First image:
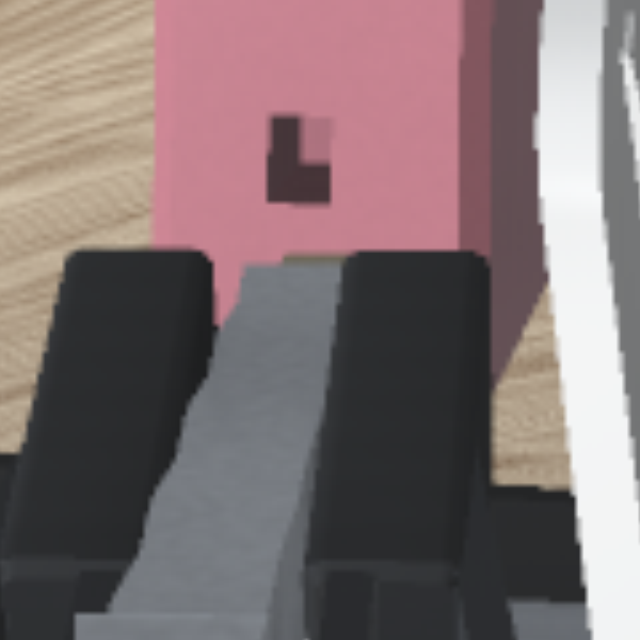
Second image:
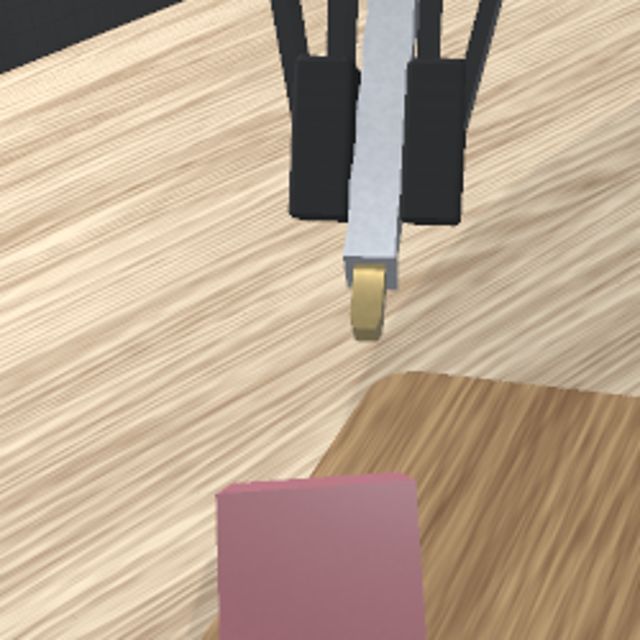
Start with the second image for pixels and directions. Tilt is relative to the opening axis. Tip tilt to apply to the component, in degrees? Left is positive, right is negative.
-8°
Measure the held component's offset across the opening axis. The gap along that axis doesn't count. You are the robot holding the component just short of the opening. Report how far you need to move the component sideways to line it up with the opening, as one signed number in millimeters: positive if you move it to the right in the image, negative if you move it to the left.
-5.8 mm
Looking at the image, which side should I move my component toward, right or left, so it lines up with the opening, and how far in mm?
Left, 5.8 mm
